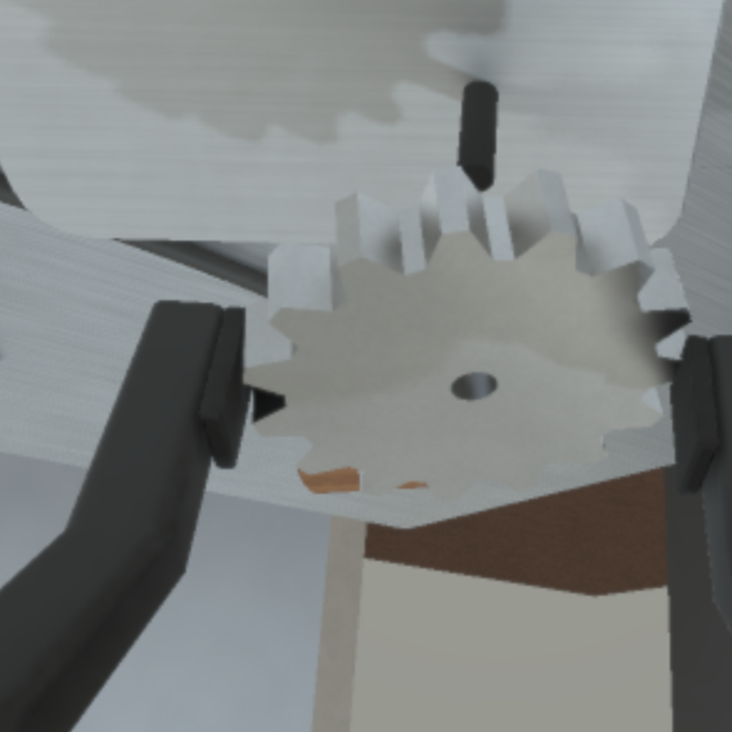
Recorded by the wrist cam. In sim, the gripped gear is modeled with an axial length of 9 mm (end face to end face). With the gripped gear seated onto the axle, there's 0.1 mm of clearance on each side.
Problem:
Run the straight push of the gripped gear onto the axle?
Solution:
Not yet. Tilt the gripped gear's rear end 9.3° left, pivoting on its leading end. Shift the gripped gear 1 mm away from the camera. Then push it straight on.

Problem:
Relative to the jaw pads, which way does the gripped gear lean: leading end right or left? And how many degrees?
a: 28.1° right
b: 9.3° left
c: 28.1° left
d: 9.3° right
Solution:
b
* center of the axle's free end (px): (475, 179)
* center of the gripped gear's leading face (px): (465, 325)
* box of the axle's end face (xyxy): [455, 164, 494, 192]
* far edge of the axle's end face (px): (474, 192)
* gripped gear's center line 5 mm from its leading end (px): (470, 358)
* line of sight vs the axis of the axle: 43.7°
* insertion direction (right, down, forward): [0.03, -0.78, 0.62]
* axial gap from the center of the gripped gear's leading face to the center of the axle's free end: 26 mm
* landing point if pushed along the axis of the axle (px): (475, 175)
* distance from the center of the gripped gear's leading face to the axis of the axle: 1 mm
